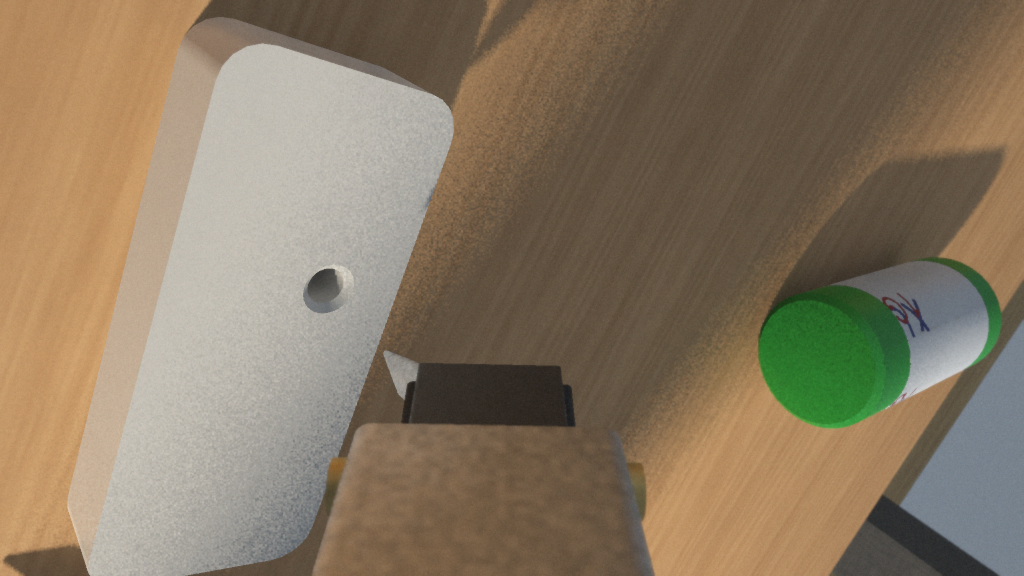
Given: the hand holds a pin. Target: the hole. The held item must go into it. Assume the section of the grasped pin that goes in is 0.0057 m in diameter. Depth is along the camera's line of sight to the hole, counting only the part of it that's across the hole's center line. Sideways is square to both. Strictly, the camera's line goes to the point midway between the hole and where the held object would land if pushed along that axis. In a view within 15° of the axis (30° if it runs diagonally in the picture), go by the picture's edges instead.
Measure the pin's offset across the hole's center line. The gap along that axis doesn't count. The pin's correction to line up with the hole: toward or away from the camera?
Toward
